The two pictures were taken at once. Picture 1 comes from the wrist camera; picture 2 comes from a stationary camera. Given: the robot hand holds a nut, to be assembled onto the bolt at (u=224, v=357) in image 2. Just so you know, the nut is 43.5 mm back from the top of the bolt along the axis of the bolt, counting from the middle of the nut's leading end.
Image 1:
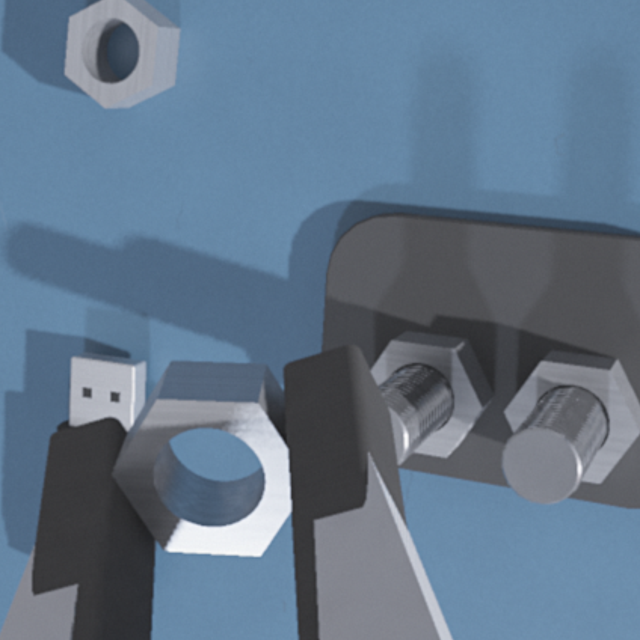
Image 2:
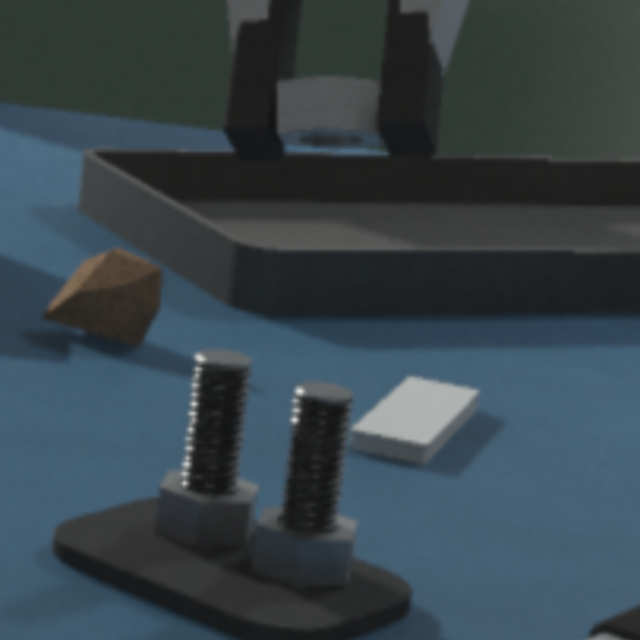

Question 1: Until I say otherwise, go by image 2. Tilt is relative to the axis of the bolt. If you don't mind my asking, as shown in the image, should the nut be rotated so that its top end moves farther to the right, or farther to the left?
Its top end should move 6° farther to the right.
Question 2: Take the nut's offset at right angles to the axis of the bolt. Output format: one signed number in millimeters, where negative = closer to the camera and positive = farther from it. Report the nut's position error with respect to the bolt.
-23.3
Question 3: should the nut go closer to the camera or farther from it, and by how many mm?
farther from the camera, 23.3 mm
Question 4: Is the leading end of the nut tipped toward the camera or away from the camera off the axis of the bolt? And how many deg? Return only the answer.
Toward, 20 degrees
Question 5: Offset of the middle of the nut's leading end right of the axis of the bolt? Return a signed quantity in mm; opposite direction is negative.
13.1
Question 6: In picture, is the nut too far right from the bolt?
Yes
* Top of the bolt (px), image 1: (540, 466)
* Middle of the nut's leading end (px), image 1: (220, 434)
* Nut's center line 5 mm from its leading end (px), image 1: (214, 459)
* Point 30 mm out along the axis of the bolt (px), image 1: (487, 544)
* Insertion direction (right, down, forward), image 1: [0.40, -0.09, 0.91]
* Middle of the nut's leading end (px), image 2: (330, 140)
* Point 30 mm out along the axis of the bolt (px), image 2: (244, 186)
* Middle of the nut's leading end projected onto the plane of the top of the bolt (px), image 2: (297, 404)
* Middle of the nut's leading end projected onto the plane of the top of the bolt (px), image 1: (356, 352)
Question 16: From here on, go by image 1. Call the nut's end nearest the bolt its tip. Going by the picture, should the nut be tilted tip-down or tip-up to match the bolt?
tip-down
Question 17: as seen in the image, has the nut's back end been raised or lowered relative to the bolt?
it's been lowered.
